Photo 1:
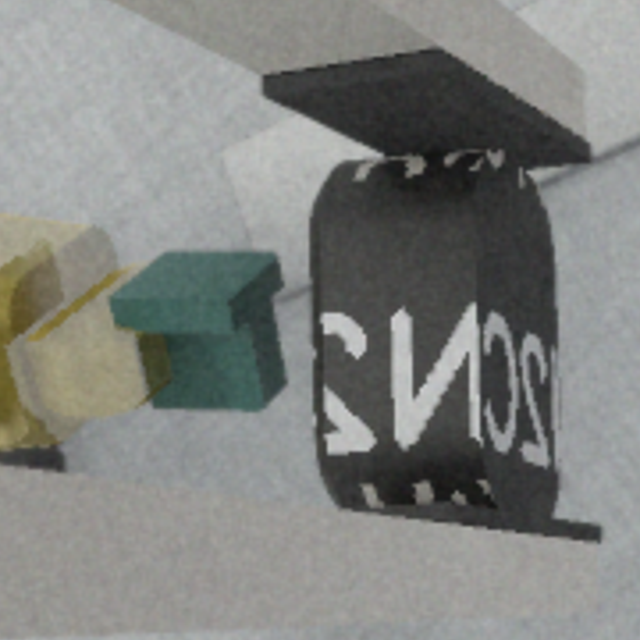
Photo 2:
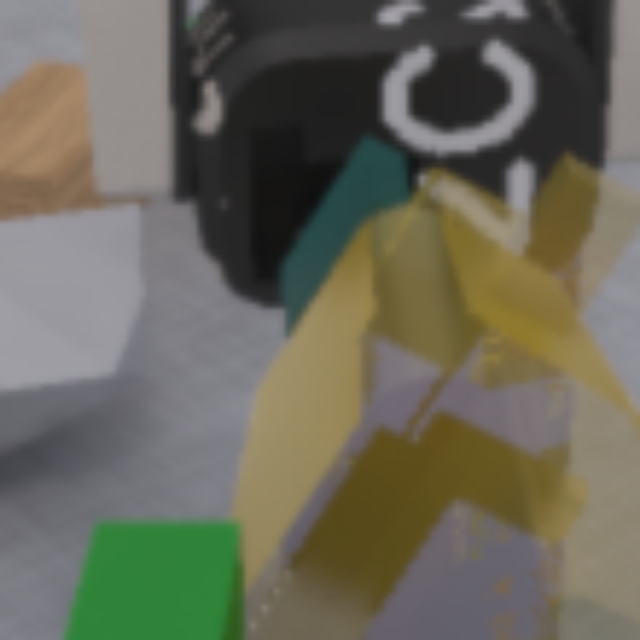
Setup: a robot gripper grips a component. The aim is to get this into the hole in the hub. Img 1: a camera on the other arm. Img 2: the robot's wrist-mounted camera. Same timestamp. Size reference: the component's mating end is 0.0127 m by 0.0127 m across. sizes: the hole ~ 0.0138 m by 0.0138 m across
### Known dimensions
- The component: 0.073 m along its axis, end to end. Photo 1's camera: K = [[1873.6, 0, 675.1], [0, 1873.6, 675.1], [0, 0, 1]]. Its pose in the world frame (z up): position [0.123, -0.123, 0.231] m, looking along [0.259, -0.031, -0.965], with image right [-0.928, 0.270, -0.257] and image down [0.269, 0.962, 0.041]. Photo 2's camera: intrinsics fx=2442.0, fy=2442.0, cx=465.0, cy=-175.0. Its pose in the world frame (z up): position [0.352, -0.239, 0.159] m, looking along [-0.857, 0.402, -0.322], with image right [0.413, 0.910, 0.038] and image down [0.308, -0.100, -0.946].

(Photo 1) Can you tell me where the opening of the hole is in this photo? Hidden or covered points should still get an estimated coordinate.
[364, 298]
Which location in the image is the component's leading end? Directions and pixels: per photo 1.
[265, 338]
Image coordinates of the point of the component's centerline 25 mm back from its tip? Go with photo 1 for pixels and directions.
[29, 333]
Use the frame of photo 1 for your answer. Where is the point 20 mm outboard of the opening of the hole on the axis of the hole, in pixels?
[171, 312]
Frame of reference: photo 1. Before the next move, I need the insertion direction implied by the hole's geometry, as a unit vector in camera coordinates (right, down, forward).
[0.98, -0.02, -0.22]
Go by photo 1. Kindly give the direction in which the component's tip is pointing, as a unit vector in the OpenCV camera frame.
[0.97, 0.06, -0.22]
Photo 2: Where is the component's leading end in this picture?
[393, 234]
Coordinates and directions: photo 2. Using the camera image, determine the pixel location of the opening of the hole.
[335, 200]
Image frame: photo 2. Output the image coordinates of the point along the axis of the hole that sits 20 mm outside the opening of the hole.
[368, 317]
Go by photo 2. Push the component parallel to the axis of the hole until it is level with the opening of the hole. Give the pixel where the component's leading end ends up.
[376, 182]
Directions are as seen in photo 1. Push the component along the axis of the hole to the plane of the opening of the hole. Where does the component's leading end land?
[359, 331]
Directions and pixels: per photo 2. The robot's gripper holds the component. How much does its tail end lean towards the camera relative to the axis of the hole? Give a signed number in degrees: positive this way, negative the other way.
1.3
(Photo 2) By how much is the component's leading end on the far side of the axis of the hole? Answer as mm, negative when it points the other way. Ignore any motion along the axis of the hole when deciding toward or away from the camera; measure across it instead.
-0.4
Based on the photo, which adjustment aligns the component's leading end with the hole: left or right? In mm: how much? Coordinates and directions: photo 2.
Left, 3.6 mm
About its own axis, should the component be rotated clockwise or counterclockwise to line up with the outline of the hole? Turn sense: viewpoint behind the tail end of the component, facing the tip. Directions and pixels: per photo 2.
Counterclockwise
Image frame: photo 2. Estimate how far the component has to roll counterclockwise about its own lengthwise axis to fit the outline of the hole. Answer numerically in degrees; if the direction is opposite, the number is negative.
31.5
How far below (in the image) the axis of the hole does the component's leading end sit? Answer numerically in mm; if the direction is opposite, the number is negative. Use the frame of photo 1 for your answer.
3.1
